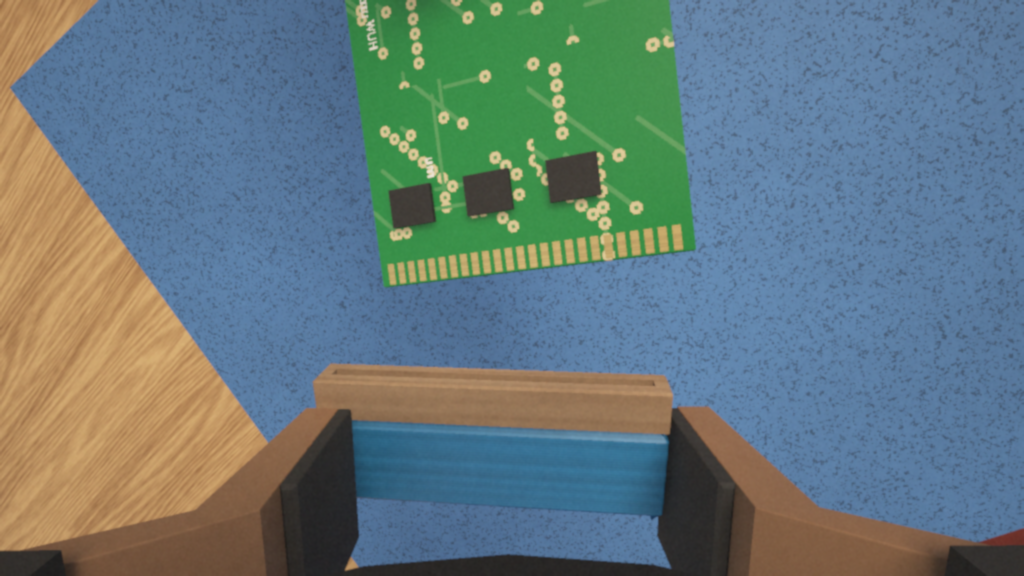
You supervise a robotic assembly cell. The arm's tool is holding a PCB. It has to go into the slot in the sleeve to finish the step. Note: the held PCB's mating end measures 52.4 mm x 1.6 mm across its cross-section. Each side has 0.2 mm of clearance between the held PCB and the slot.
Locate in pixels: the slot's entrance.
(489, 377)

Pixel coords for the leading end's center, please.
(525, 270)

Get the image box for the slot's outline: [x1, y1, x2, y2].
[332, 368, 653, 386]

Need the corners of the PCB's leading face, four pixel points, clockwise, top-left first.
(387, 287), (392, 286), (691, 250), (691, 251)

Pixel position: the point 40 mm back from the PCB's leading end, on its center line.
(494, 20)

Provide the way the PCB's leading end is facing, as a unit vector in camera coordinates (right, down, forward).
[0.12, 0.99, 0.04]

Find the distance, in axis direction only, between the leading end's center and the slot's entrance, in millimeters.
16.7 mm

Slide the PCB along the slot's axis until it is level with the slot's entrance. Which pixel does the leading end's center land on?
(525, 365)

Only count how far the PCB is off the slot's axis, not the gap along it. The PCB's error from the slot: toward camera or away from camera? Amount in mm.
Away from camera, 4.3 mm.

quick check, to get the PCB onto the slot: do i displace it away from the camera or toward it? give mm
toward the camera, 4.3 mm

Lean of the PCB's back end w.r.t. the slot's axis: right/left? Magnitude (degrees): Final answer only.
left, 6°

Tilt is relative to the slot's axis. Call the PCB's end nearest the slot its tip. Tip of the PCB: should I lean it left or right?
Left.

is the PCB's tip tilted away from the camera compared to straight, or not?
no

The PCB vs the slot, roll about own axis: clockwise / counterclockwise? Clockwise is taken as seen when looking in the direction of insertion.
clockwise

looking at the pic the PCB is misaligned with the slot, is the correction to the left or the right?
to the left

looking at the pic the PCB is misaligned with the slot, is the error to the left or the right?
to the right

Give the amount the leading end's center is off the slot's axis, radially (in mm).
7.5 mm
